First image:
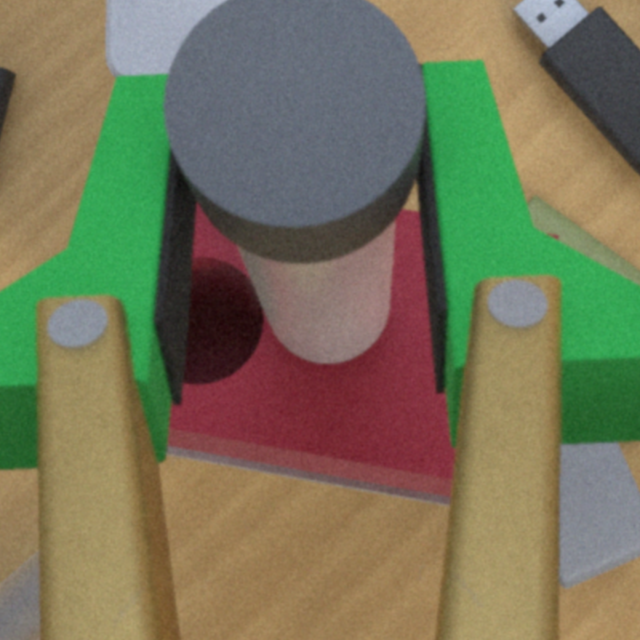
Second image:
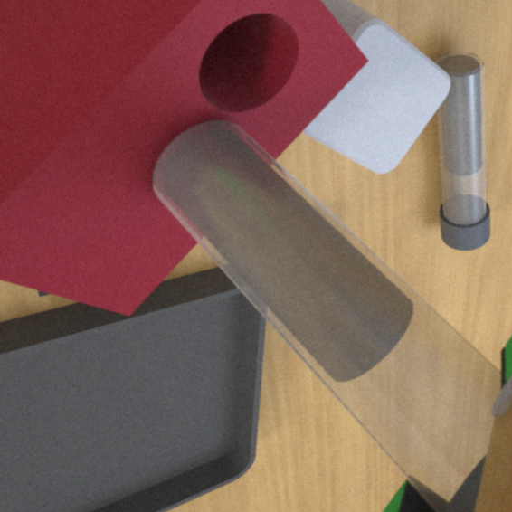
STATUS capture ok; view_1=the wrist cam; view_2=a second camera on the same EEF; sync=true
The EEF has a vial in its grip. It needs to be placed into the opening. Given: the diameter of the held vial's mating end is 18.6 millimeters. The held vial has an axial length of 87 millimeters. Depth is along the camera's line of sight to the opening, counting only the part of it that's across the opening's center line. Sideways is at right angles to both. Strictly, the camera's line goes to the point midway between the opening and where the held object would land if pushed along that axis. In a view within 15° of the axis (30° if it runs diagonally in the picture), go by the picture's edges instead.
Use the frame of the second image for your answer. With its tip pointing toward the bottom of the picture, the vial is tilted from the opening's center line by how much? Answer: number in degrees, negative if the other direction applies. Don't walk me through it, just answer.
1

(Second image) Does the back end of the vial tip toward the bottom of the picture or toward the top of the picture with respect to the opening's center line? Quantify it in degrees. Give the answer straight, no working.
up, 1 degree
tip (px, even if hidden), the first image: (328, 302)
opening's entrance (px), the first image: (199, 319)
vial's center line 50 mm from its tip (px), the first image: (313, 215)
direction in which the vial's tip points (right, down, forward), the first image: [0.01, 0.30, 0.95]
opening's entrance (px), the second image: (251, 64)
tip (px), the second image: (200, 162)
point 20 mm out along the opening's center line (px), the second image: (319, 124)
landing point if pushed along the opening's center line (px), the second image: (195, 156)
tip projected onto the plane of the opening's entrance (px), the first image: (328, 305)

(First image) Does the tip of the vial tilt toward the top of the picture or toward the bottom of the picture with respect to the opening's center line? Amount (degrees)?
0 degrees

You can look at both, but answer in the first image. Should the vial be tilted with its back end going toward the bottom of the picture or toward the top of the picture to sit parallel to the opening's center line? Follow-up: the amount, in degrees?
0 degrees
